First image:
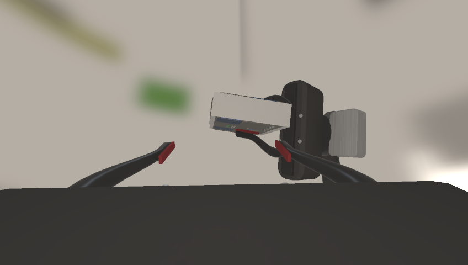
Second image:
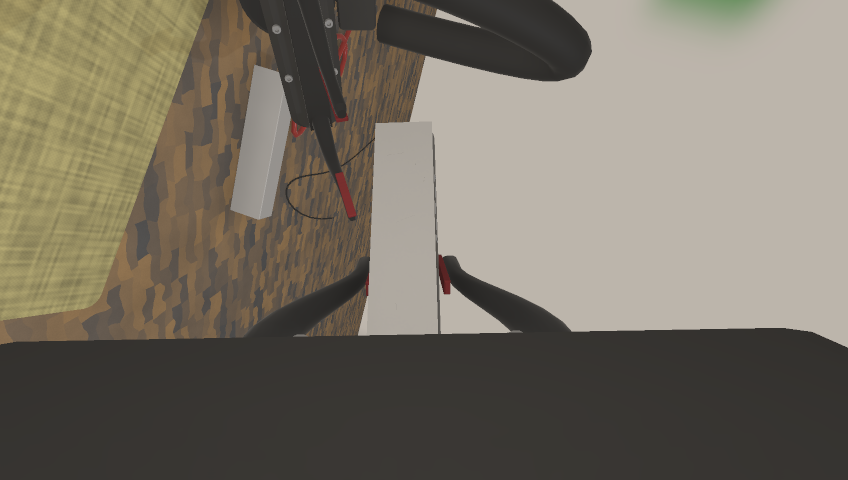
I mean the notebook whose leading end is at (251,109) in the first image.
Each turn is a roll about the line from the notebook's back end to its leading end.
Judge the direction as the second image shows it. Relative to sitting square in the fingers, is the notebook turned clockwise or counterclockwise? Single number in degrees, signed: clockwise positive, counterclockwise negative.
-3
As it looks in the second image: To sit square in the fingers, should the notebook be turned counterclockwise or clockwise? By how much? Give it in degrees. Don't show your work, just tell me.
3° clockwise
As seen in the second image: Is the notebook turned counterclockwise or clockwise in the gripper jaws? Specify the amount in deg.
3° counterclockwise
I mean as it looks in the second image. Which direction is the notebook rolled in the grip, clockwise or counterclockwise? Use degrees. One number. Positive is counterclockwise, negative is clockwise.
+3
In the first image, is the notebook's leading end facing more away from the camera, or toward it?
toward
